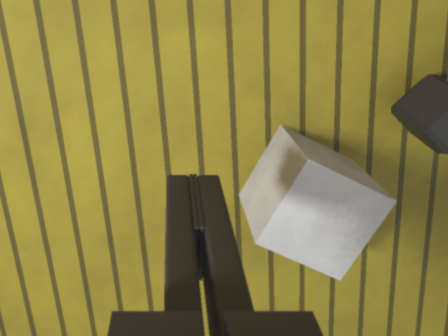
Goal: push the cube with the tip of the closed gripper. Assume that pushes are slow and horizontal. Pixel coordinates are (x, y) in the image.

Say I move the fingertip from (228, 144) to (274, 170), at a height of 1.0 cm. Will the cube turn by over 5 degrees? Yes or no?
No
